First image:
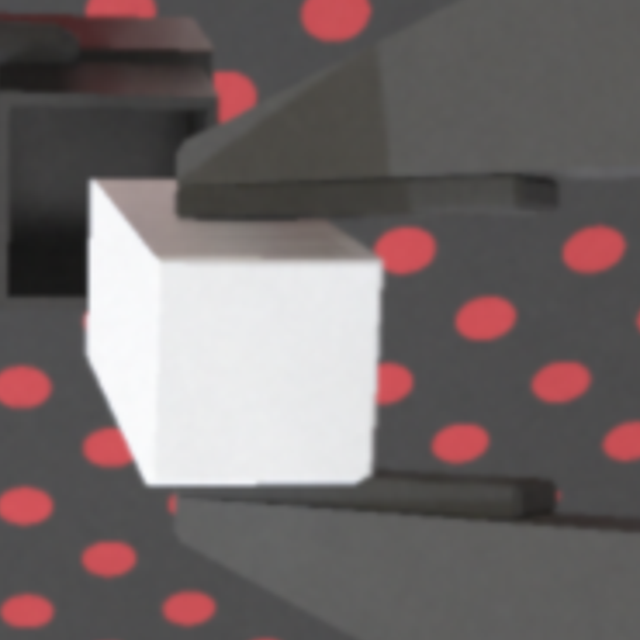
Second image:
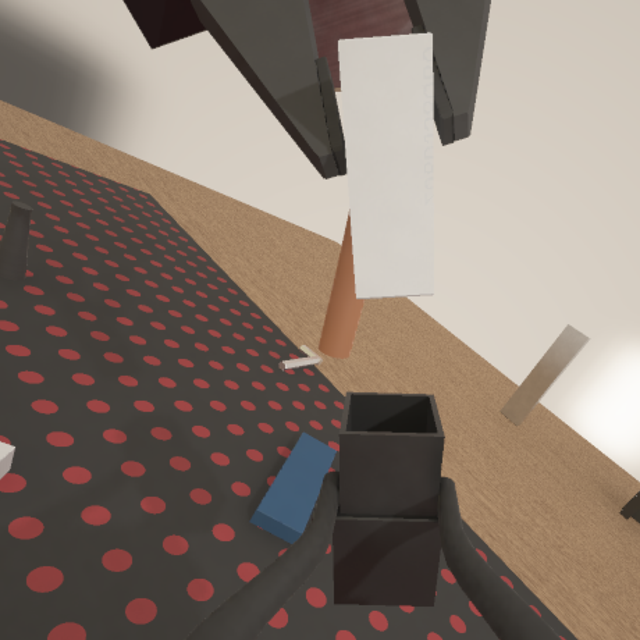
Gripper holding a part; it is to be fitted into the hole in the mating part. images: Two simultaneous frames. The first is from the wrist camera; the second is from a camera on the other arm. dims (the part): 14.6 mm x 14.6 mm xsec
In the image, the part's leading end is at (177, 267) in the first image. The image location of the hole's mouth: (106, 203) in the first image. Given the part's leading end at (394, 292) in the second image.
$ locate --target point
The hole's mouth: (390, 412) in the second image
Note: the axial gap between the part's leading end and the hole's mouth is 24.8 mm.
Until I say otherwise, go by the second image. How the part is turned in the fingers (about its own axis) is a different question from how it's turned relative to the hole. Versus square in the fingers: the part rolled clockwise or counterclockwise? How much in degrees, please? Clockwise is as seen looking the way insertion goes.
0 deg

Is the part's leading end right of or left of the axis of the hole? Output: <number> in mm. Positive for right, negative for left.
0

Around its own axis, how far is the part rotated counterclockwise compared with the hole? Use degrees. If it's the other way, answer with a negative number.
0

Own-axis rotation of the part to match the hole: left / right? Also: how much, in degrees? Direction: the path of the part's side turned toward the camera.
0 deg

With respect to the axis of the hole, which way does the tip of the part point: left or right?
right

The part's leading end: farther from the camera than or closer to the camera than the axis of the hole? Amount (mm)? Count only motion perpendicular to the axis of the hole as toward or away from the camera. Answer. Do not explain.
5 mm farther

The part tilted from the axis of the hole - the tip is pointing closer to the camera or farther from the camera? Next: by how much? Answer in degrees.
3 deg closer

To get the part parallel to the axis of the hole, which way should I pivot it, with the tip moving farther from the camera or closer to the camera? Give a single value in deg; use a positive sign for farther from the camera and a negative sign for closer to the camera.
3

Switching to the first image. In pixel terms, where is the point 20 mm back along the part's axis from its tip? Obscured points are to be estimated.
(216, 314)

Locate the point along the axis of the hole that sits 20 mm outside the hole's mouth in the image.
(117, 255)

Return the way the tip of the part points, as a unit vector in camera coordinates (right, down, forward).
[-0.15, -0.19, 0.97]

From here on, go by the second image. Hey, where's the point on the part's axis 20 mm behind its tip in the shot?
(389, 181)

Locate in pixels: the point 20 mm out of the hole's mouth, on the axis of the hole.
(395, 321)

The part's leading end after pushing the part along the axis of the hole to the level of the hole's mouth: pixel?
(389, 403)

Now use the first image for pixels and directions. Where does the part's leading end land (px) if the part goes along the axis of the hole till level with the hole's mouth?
(155, 201)

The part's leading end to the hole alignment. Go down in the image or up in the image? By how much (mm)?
0 mm

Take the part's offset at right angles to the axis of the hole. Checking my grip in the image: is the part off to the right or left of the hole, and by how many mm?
Right, 5 mm

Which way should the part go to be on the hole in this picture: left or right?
left
